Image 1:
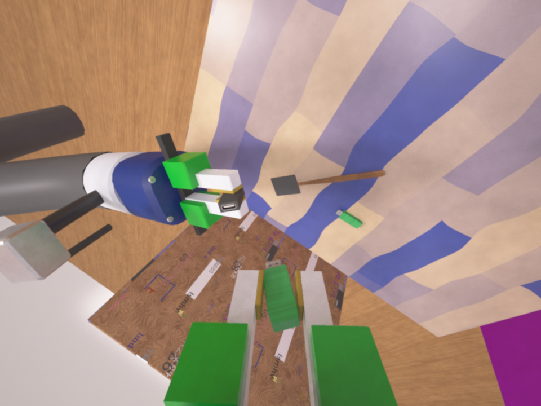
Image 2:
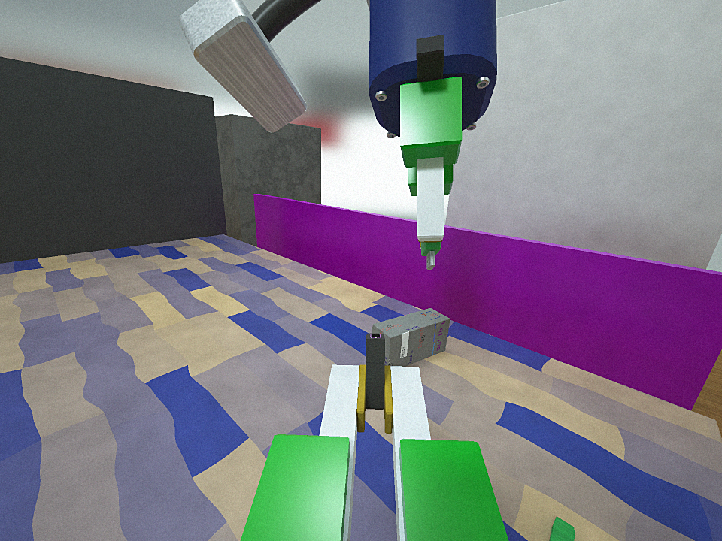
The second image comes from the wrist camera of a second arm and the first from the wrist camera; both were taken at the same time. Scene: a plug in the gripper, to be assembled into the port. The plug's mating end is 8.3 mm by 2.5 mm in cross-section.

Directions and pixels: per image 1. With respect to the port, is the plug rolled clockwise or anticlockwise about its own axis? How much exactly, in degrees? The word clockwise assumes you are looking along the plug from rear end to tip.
anticlockwise, 1°

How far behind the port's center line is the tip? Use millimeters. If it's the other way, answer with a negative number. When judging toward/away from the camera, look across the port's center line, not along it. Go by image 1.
13.2

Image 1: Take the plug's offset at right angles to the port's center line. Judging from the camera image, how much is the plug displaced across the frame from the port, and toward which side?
31.7 mm toward the right

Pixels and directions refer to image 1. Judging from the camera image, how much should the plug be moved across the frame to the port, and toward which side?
31.7 mm toward the left

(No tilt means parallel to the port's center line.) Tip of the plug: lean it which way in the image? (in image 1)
Right

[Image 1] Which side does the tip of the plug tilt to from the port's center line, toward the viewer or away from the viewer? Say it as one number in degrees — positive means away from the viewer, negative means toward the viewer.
3
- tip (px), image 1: (273,262)
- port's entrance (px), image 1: (228,206)
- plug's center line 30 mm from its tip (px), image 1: (282,309)
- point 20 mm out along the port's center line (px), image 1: (221,224)
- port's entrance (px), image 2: (375,336)
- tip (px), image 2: (431,267)
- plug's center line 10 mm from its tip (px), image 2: (430,246)
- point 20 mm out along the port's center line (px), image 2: (375,281)
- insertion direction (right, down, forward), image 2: [-0.01, 1.00, -0.05]
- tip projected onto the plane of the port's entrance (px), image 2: (431,328)
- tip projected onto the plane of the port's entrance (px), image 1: (274,233)

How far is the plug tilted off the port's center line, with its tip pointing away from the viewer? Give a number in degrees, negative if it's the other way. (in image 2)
-10

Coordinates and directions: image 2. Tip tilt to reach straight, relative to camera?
10° away from the camera.

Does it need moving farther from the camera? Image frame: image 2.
No.

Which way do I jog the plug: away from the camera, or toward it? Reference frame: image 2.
toward
